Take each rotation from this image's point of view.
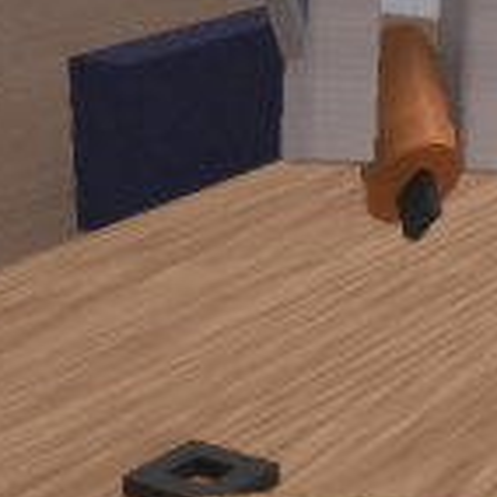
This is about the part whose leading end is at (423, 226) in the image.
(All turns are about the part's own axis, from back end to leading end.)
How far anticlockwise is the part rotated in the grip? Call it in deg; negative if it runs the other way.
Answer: -15
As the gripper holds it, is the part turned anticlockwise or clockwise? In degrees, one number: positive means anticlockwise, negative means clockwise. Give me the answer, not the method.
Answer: -15
